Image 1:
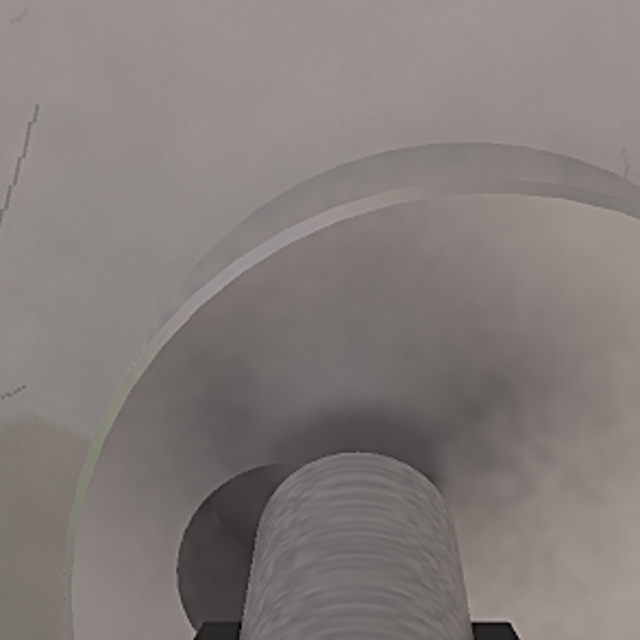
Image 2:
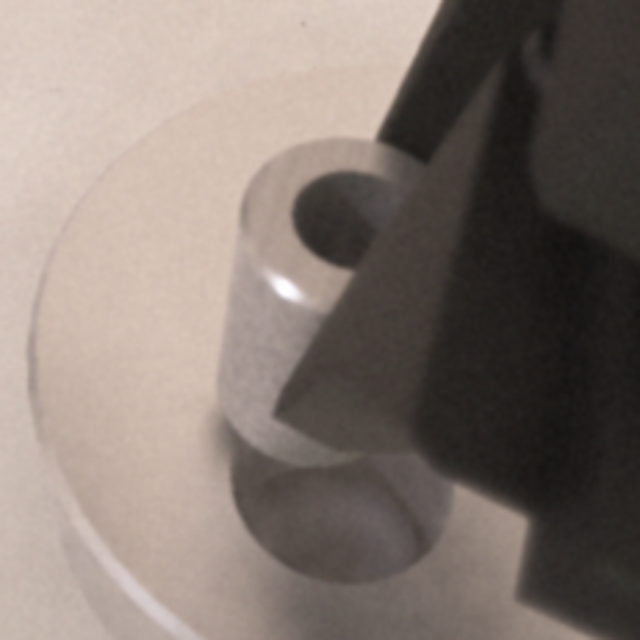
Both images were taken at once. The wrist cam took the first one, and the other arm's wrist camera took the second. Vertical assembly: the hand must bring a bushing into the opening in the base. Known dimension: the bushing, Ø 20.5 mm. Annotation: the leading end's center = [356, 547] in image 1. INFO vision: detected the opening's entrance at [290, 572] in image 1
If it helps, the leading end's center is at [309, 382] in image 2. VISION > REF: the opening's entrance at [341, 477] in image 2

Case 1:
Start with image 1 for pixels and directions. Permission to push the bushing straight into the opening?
Not yet. Tilt the bushing's tail end 3° to the near side, pivoting on its leading end. Shift the bushing 6.7 mm left and 6.5 mm to the far side. Then push it straight in.
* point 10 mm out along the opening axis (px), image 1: [284, 631]
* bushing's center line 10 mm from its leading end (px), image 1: [356, 611]
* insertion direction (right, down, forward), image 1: [0.00, -0.08, 1.00]
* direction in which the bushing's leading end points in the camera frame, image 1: [0.00, -0.12, 0.99]
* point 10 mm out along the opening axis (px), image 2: [352, 434]
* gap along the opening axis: 5.8 mm
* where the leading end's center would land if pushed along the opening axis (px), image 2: [304, 407]
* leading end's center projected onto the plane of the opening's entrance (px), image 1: [356, 517]

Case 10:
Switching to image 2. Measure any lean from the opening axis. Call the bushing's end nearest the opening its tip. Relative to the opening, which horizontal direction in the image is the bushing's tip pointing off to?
Left

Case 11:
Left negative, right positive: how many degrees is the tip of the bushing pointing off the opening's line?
-3°
